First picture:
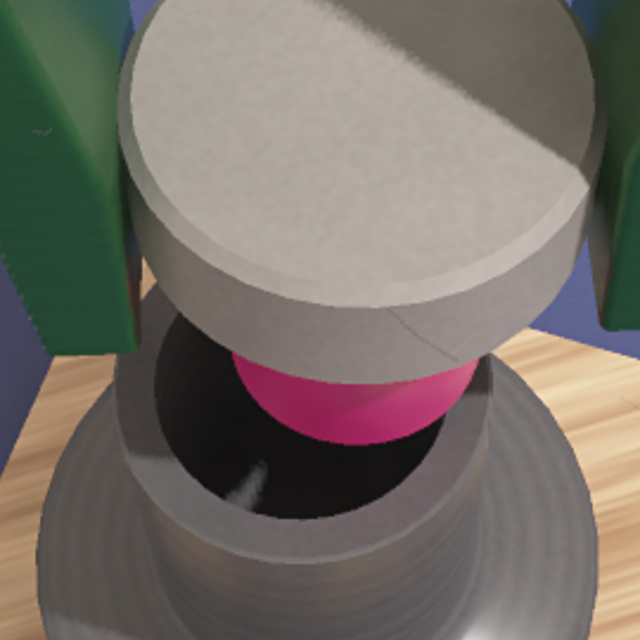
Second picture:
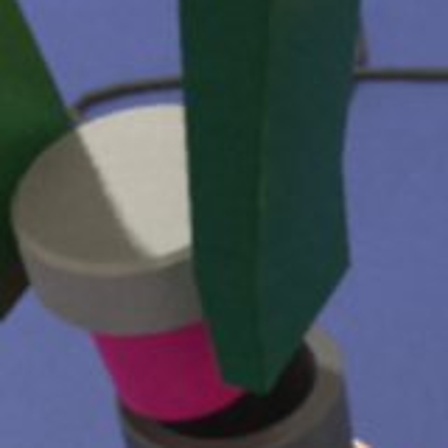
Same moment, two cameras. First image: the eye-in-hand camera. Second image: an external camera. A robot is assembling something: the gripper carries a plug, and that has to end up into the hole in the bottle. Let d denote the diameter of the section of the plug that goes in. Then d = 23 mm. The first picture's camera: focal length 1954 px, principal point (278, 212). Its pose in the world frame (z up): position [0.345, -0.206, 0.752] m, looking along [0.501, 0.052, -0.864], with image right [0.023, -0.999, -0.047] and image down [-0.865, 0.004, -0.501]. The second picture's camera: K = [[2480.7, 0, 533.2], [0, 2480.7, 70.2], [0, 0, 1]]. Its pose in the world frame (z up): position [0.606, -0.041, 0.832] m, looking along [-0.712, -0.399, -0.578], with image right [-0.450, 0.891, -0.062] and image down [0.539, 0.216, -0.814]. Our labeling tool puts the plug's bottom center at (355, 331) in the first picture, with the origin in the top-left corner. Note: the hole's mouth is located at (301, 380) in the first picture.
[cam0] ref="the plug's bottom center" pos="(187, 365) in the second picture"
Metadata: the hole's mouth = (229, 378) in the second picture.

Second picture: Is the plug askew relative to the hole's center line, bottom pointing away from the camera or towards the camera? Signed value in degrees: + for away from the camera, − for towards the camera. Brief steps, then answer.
Bottom at (187, 365)
30 mm back along its center line: (140, 193)
If it were straight, that would be at (153, 186)
The difference has a component of 3.9 px towards the camera
At about 4.8 px/mm, that's 3.9 / 4.8 = 0.8 mm
Its back end leans asin(0.8 / 30) = 2° that way, so its bottom points away from the camera
Answer: +2

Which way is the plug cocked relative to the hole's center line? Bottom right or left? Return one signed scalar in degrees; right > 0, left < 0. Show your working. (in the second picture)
Bottom at (187, 365)
30 mm back along its center line: (140, 193)
If it were straight, that would be at (153, 186)
The difference has a component of 13.6 px left
At about 8.11 px/mm, that's 13.6 / 8.11 = 1.7 mm
Its back end leans asin(1.7 / 30) = 3° that way, so its bottom points right
Answer: +3

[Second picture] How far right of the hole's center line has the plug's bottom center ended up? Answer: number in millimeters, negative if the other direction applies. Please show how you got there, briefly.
Bottom at (187, 365), hole at (229, 378)
Gap along the axis ≈ 3.1 mm
Pushed straight in, it lands at (190, 382)
Its miss has a component of 38.7 px left
Scale that way ≈ 7.61 px/mm
Offset = 38.7 / 7.61 = 5.1 mm
Answer: -5.1
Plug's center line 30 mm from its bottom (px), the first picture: (361, 105)
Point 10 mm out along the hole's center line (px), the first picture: (296, 323)
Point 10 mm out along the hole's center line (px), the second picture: (219, 321)
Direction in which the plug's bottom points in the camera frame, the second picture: [0.11, 0.79, 0.61]
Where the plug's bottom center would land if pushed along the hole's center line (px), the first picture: (356, 348)

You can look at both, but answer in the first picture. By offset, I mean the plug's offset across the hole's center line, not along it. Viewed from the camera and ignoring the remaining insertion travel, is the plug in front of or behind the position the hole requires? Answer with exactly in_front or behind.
behind
